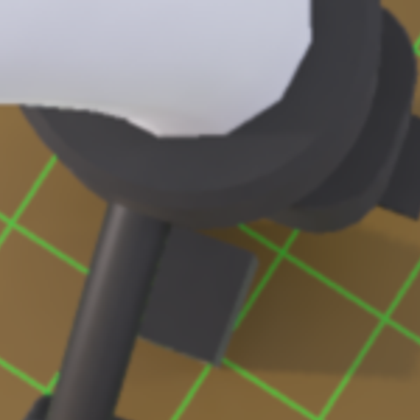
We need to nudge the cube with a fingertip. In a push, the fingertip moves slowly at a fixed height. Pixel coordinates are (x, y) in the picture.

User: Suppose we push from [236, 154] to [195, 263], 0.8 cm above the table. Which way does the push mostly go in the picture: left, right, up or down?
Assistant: down

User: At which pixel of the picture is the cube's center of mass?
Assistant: [182, 292]

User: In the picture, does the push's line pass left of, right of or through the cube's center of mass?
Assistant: Through it

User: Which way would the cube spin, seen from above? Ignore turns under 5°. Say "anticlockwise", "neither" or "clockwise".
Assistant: neither
